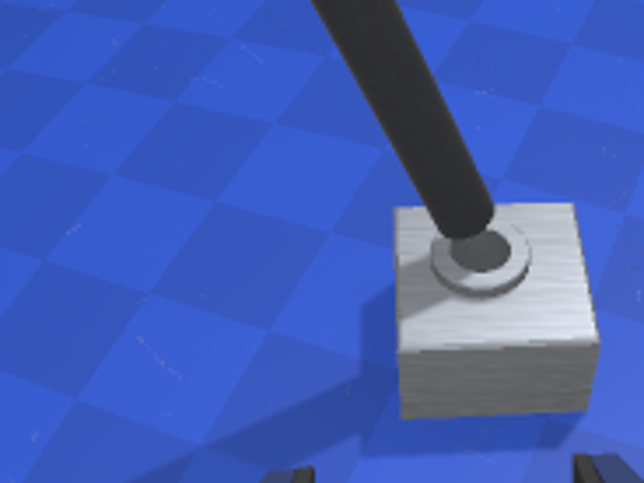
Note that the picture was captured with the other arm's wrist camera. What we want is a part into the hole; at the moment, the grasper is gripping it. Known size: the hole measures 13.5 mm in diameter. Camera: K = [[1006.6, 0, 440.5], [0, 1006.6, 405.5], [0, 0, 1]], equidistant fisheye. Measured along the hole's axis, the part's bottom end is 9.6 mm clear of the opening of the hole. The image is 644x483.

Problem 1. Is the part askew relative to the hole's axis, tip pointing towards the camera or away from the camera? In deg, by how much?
3 degrees away
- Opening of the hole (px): (480, 249)
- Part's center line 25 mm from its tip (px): (423, 133)
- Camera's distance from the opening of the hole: 22.0 cm
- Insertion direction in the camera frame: [0.00, 0.56, 0.83]
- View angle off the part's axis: 46 degrees
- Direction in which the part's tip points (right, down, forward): [0.34, 0.50, 0.79]
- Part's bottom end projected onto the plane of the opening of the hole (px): (464, 246)
